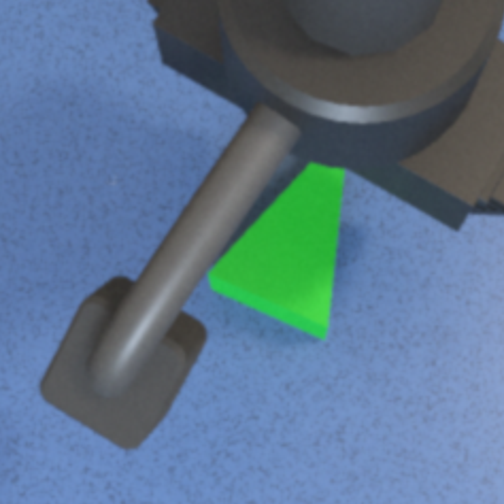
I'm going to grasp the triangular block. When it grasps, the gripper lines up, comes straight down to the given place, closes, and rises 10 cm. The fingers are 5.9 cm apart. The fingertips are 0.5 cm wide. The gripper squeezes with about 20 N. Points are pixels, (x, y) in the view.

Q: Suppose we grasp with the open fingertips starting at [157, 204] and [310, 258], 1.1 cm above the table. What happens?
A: A finger hits the triangular block on the way in.
